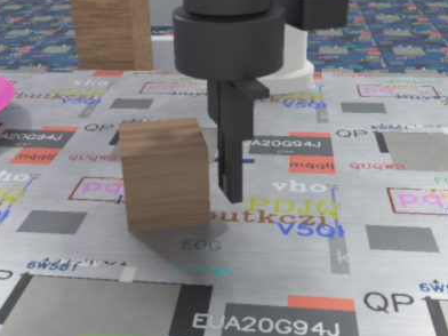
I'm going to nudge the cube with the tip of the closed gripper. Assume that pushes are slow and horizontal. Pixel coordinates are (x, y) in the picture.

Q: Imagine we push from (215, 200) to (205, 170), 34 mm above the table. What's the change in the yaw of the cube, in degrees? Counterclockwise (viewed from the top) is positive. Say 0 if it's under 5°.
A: 33
